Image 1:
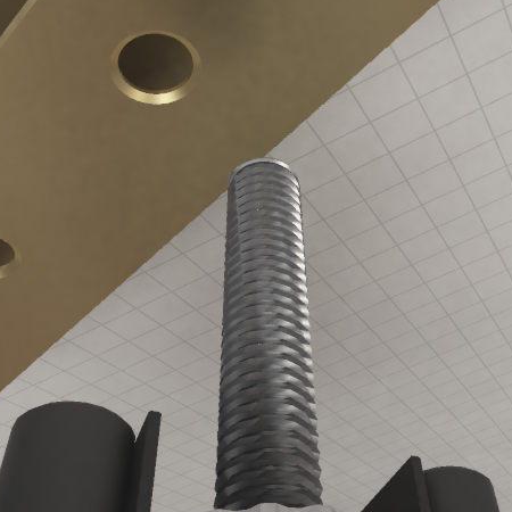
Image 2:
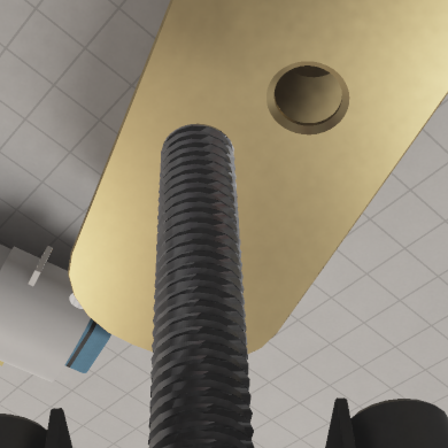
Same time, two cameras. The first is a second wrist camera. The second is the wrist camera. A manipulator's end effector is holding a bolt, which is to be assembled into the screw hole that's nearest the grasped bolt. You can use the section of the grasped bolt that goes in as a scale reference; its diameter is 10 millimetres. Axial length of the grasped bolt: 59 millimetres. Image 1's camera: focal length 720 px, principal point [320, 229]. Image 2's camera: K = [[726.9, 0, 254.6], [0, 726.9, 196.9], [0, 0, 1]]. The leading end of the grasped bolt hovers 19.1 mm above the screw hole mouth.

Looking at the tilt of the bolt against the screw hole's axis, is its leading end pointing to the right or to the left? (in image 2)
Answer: Left

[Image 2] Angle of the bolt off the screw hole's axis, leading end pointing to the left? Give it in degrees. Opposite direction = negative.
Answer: +11

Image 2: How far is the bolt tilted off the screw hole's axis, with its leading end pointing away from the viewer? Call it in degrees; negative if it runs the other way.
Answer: -4

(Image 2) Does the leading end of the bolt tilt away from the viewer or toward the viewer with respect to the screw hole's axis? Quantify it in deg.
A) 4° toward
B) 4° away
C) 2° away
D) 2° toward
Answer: A

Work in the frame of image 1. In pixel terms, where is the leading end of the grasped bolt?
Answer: [264, 184]

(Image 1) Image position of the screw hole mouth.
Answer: [156, 68]

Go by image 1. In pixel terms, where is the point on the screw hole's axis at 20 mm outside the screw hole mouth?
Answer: [164, 166]

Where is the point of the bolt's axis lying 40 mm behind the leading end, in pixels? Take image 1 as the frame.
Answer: [267, 442]

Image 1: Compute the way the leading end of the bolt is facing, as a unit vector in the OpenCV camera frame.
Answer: [-0.07, -0.67, 0.74]

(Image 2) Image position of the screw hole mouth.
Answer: [307, 99]

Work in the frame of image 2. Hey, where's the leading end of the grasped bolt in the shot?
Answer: [197, 151]

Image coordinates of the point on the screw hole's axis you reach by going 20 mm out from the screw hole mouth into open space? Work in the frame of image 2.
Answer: [300, 171]

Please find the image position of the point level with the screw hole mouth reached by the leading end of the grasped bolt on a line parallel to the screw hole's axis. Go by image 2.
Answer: [218, 84]

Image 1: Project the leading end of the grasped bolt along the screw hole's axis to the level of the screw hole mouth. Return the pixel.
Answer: [246, 94]
